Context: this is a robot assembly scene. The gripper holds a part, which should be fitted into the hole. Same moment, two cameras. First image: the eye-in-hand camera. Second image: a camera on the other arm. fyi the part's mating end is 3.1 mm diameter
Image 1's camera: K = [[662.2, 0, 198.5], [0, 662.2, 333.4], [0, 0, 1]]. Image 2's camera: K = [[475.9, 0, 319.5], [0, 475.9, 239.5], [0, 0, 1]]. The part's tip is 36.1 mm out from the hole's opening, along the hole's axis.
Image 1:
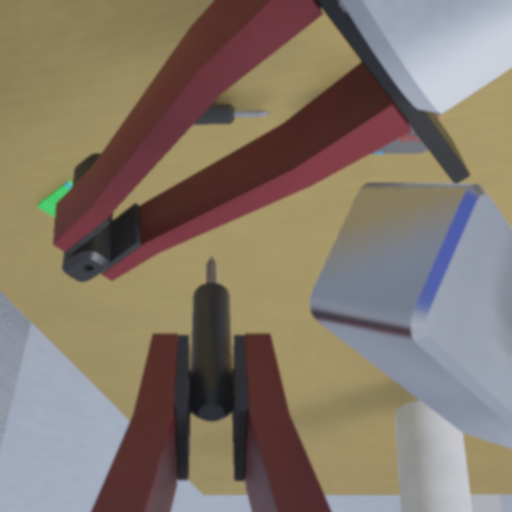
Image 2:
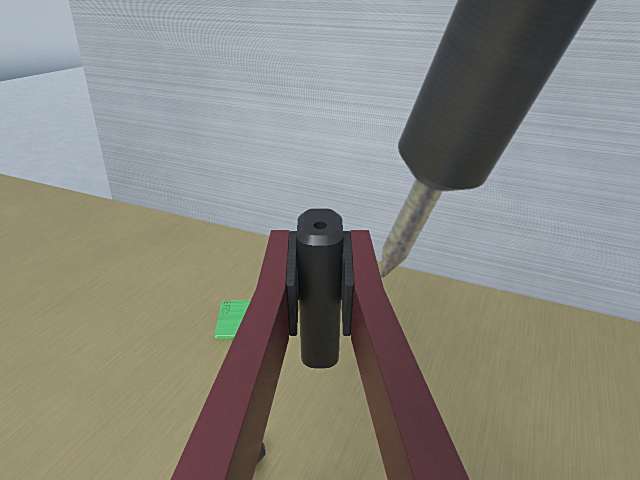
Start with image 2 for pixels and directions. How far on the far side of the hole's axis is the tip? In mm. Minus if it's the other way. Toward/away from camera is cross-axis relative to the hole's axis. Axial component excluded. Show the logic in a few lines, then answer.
Image 2: tip at (382, 276), hole at (320, 225)
Image 1: tip at (211, 256), hole at (88, 268)
Let g be the gap along the axis, d the offset away from image 2's camera, and s the offset to the right in image 2
s ≈ 11.0 mm
In image 2 it looks -6.4 mm out along the axis: 0.82 g + 0.57 d - 0.03 s = -6.4
In image 1 it looks 32.6 mm across the axis (right is positive): -0.65 d - 0.76 s = 32.6
Solving: g = 36.4 mm, d = -63.0 mm
Answer: -63.0

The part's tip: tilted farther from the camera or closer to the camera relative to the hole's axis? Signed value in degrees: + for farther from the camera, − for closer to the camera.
+9

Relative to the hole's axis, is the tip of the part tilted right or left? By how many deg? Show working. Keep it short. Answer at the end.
Tip at (382, 276)
30 mm back along its center line: (499, 47)
If it were straight, that would be at (408, 18)
The difference has a component of 84.2 px right
At about 11.83 px/mm, that's 84.2 / 11.83 = 7.1 mm
Its back end leans asin(7.1 / 30) = 14° that way, so its tip points left
Answer: 14° left

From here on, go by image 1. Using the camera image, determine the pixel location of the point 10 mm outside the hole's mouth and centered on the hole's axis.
(86, 290)

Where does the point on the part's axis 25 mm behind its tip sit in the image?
(211, 313)

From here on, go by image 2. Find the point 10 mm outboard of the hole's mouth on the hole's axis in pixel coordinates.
(320, 194)

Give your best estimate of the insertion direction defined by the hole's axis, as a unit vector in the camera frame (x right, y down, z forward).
[0.00, 0.81, 0.59]

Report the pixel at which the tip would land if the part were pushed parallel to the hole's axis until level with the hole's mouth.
(366, 437)

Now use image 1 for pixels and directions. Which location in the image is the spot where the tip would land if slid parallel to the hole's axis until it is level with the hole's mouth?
(208, 165)
